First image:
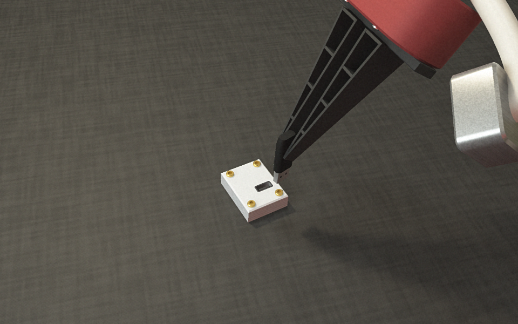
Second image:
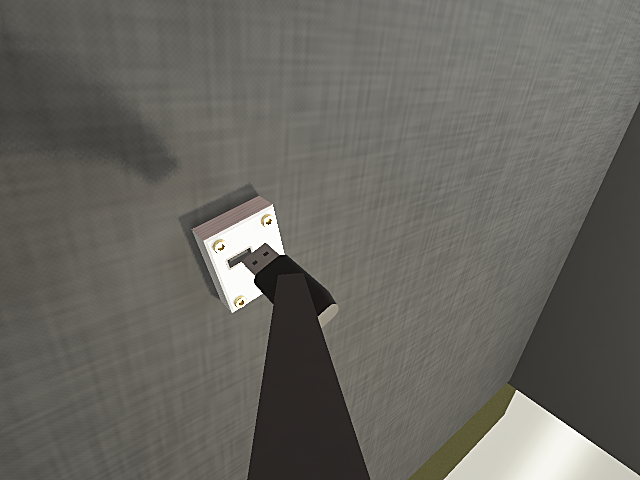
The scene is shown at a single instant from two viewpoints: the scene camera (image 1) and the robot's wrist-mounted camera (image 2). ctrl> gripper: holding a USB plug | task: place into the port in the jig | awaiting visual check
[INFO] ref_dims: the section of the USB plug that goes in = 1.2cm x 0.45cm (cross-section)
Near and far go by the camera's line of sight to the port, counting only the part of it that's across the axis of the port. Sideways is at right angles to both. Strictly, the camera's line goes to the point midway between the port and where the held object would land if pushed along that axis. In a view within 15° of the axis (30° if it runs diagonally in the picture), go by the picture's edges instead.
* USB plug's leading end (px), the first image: x=280, y=178
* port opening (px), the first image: x=263, y=186
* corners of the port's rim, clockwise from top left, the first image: x=255, y=187, x=268, y=181, x=271, y=185, x=258, y=191
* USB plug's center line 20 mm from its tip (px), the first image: x=283, y=159
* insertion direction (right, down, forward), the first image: [-0.04, 0.70, 0.71]
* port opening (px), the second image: x=240, y=257
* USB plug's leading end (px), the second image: x=255, y=254
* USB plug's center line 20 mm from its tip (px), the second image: x=283, y=281
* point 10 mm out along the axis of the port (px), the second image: x=251, y=267
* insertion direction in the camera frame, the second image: [-0.63, -0.42, 0.65]
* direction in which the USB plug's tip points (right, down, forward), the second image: [-0.60, -0.45, 0.66]
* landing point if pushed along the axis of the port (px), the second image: x=224, y=228
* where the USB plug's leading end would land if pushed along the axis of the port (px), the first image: x=278, y=201

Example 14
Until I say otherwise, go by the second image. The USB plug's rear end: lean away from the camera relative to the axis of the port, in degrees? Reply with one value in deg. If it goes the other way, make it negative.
-0.6

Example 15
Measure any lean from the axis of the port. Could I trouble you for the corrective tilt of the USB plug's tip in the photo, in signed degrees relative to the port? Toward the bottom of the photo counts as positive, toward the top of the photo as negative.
+2.3°

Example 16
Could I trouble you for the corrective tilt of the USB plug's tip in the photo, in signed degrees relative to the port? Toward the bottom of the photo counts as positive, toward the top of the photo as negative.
+2.3°

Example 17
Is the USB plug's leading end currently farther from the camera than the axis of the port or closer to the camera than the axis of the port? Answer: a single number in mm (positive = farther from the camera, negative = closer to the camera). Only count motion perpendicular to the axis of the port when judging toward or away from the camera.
-18

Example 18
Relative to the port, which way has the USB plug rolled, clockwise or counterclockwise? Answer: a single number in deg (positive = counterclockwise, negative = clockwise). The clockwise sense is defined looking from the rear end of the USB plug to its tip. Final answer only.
13.3

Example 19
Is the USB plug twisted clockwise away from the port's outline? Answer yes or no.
No

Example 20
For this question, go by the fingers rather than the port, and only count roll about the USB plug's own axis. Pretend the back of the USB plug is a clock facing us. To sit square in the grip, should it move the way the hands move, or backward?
It should move the way the hands move, 20.2°.

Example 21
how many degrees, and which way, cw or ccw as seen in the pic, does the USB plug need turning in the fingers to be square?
20.2° cw

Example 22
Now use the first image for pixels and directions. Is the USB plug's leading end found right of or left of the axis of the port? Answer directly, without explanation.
right
